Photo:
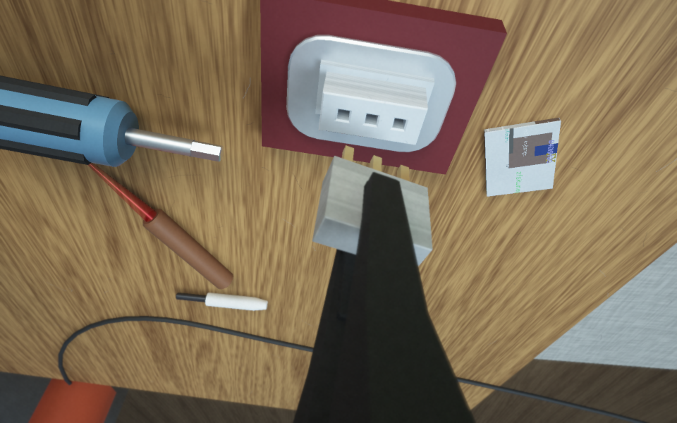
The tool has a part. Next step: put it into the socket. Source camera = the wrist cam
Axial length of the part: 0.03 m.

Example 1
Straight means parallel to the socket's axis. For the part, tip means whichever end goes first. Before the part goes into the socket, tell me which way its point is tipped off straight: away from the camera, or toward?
Away
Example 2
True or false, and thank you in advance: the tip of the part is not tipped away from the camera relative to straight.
False
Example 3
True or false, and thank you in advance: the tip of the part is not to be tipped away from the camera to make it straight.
True
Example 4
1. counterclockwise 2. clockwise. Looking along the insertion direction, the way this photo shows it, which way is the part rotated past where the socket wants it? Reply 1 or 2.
2
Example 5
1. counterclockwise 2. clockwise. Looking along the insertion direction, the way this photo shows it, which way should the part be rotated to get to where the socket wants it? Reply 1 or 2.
1
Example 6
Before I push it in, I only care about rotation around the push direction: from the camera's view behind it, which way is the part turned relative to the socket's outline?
Clockwise
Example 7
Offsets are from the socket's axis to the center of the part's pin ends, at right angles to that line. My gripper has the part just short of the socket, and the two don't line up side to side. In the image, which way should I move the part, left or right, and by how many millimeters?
Left, 2 mm
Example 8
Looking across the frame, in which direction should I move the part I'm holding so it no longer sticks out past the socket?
To the left.
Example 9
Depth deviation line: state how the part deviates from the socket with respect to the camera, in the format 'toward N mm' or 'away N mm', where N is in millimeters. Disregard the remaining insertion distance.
away 4 mm
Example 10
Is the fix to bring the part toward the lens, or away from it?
Toward the lens, 4 mm.
